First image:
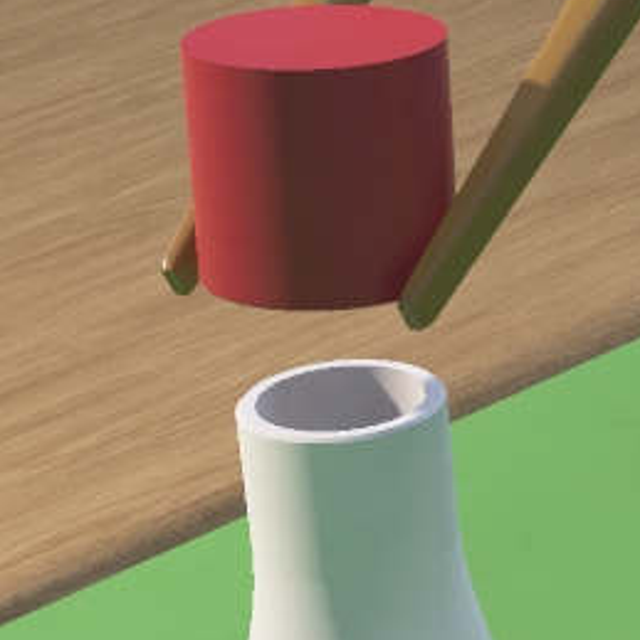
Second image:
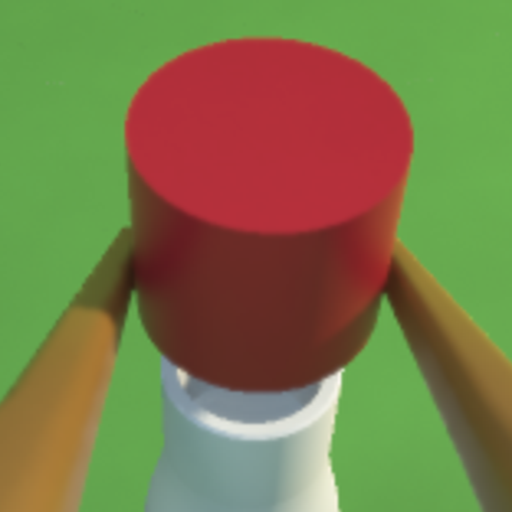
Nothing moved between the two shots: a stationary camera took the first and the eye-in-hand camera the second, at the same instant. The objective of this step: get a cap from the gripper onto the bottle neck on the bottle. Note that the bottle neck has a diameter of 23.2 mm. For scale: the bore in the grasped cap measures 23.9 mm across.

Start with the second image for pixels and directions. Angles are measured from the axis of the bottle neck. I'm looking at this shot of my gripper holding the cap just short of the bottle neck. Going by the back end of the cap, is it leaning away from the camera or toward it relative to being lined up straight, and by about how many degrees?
Toward the camera, 4°
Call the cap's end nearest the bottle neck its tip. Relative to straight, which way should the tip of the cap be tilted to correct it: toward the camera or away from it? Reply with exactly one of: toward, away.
toward
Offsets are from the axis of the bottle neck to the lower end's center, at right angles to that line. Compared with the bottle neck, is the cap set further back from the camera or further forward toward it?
Further forward
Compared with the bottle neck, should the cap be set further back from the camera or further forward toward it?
Further back
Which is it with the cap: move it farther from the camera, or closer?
Move it farther from the camera, 1 mm.
